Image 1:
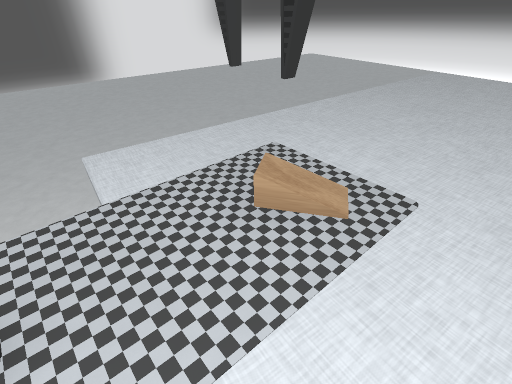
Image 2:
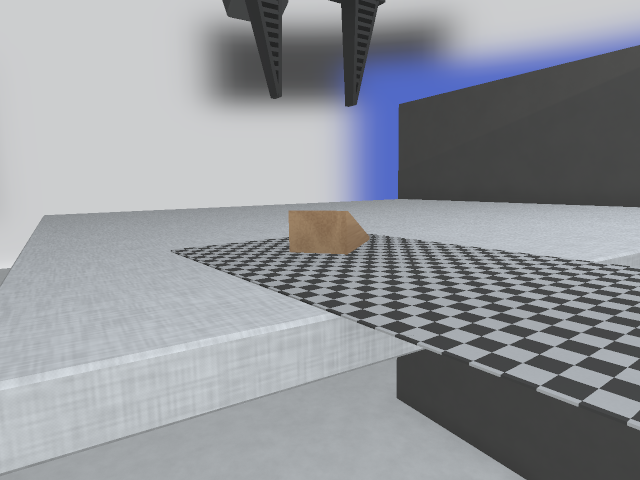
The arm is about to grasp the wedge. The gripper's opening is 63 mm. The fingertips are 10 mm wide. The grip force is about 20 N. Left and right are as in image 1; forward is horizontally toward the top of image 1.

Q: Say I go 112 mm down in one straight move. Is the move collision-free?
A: No.
